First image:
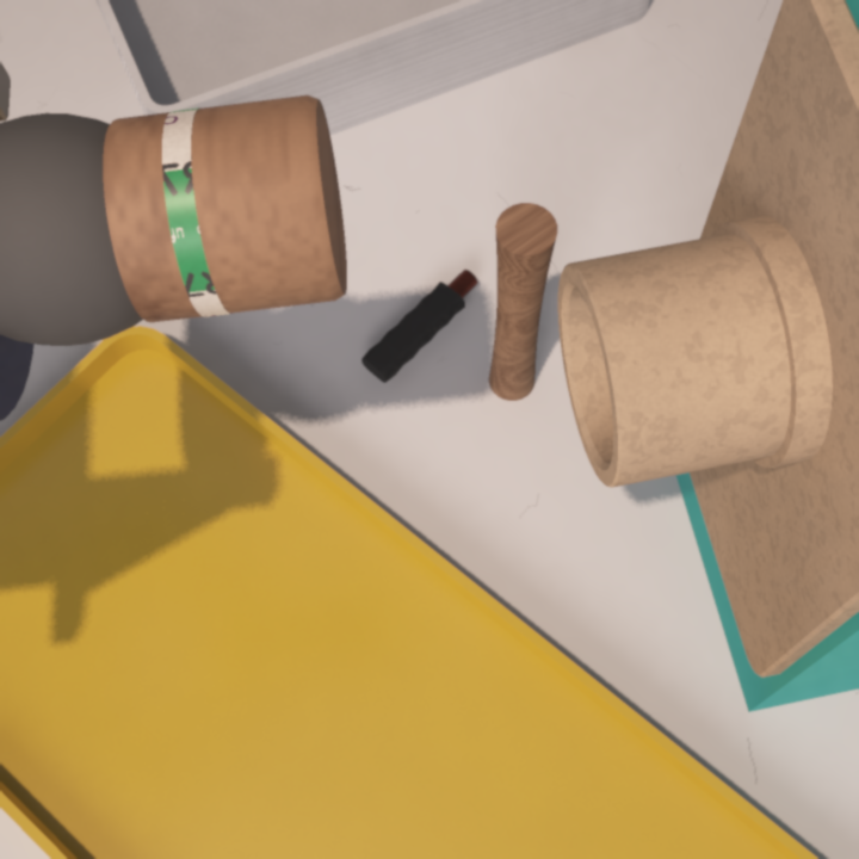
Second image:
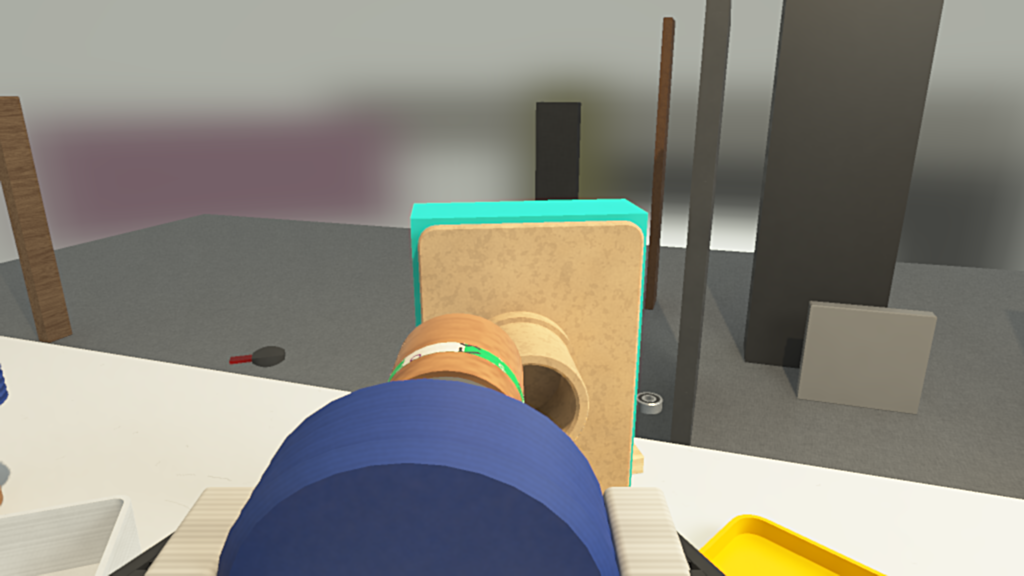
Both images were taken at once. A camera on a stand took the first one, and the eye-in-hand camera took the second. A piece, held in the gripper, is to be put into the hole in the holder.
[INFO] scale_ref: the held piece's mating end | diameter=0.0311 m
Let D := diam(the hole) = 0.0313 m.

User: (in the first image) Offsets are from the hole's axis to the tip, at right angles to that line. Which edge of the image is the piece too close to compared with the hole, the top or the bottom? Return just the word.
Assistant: top
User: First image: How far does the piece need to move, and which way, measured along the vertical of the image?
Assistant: 35.8 mm toward the bottom
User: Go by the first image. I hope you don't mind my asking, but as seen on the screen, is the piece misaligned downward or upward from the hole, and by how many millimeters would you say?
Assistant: Upward, 35.8 mm
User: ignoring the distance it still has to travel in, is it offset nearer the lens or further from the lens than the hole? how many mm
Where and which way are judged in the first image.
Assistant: nearer the lens, 17.7 mm
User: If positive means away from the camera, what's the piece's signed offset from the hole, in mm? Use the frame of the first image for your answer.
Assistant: -17.7 mm
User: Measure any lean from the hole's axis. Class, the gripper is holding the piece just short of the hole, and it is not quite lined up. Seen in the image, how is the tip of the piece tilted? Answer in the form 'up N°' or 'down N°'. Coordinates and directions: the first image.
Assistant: down 4°
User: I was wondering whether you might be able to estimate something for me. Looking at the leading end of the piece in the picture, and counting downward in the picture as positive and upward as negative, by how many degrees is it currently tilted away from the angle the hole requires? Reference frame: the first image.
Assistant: +4°
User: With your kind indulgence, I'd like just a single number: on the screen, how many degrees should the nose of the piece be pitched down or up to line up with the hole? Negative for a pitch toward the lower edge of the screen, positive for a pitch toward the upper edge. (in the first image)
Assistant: +4°
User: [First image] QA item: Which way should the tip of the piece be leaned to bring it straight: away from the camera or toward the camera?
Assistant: The tip should be leaned 5° away from the camera.
